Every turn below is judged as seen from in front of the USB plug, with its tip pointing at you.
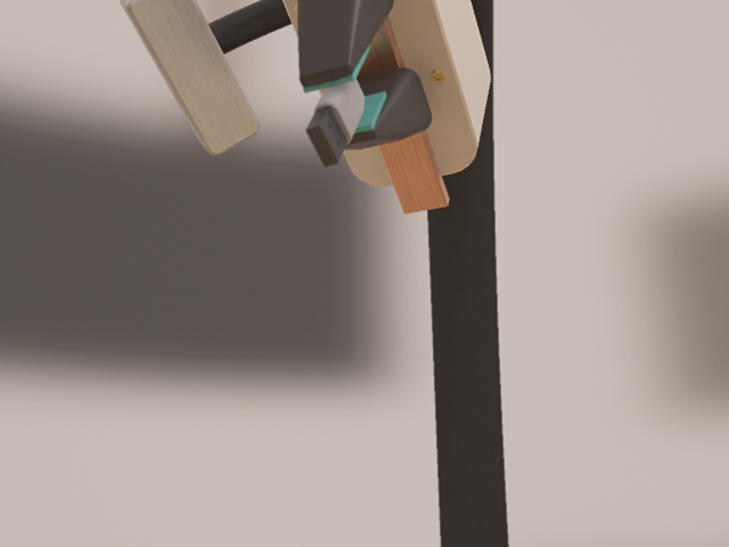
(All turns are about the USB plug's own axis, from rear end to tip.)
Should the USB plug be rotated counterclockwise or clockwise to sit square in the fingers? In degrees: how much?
Clockwise, 4.8°

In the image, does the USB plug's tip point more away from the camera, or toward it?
Toward
